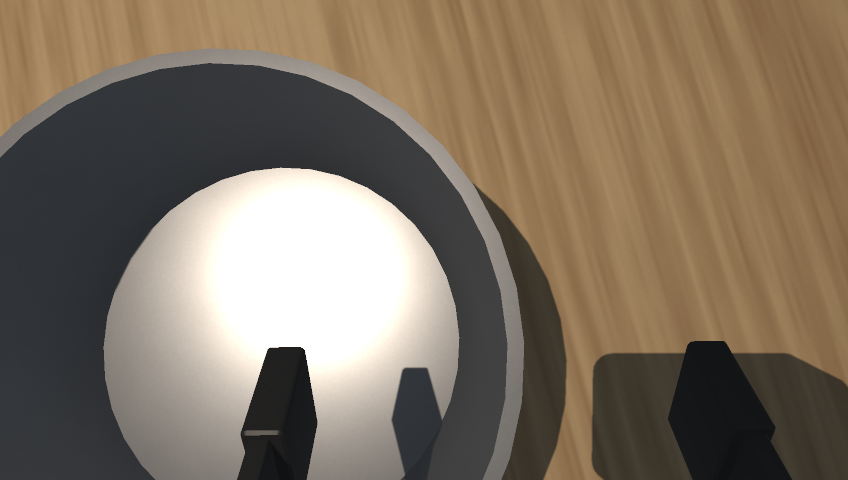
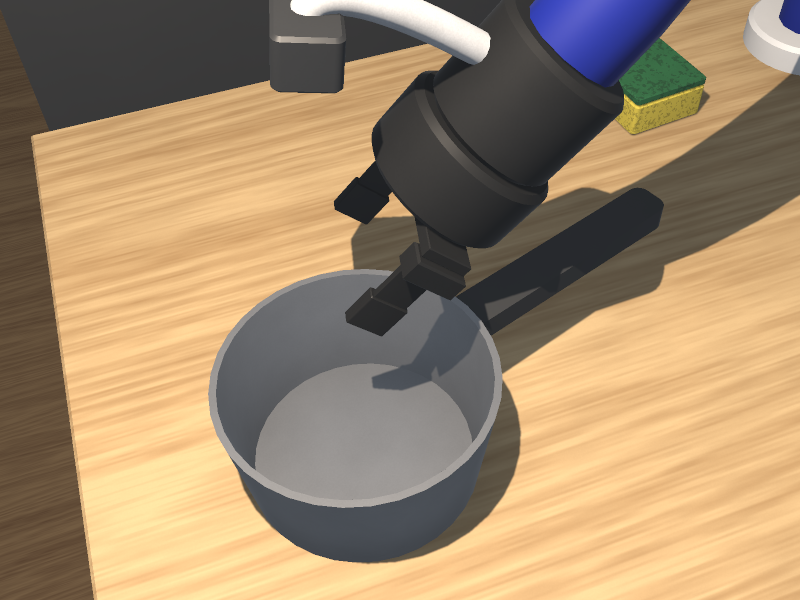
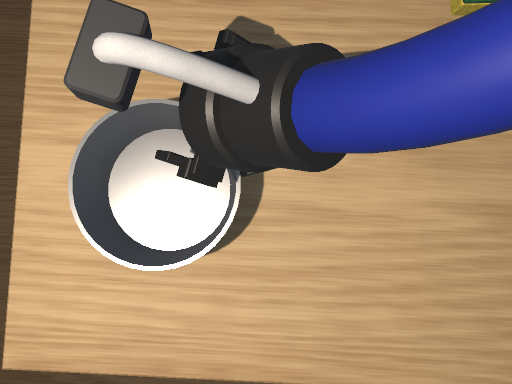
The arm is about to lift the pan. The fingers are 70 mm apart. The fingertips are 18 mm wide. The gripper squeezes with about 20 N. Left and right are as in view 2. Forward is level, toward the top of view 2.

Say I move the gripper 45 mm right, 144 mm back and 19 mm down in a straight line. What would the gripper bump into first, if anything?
The pan
